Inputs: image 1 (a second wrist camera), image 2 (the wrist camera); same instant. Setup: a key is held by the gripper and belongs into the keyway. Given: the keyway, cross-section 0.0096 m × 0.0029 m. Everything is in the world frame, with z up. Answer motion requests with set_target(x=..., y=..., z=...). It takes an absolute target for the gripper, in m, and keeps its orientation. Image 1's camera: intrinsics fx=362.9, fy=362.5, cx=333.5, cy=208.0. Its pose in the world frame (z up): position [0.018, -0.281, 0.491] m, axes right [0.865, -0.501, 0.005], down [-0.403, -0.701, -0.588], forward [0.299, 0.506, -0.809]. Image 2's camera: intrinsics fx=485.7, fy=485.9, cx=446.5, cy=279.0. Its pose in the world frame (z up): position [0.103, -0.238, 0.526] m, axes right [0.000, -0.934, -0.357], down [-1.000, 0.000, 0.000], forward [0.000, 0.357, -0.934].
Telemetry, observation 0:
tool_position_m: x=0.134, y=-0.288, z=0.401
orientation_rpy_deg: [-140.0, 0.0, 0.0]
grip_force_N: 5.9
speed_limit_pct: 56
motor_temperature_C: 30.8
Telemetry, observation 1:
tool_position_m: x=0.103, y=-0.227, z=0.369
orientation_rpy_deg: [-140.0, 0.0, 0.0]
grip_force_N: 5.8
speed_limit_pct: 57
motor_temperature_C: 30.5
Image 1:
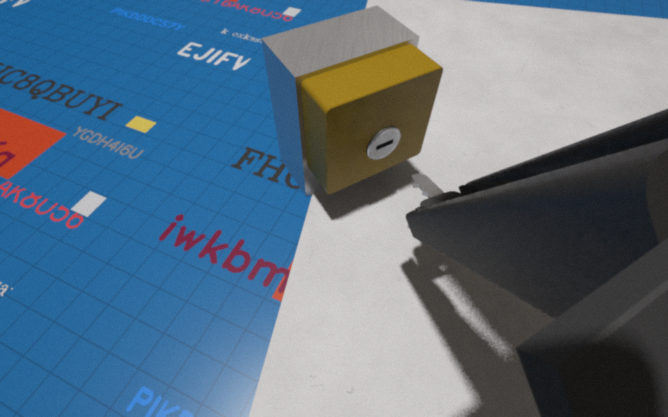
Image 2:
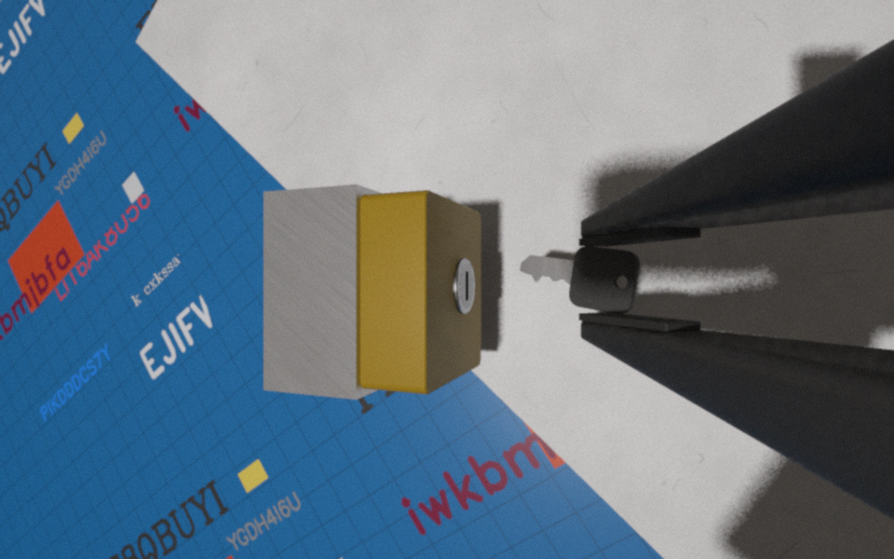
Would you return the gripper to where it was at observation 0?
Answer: set_target(x=0.134, y=-0.288, z=0.401)

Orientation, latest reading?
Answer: [-140.0, 0.0, 0.0]

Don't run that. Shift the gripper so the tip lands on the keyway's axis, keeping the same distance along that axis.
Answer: set_target(x=0.097, y=-0.227, z=0.379)
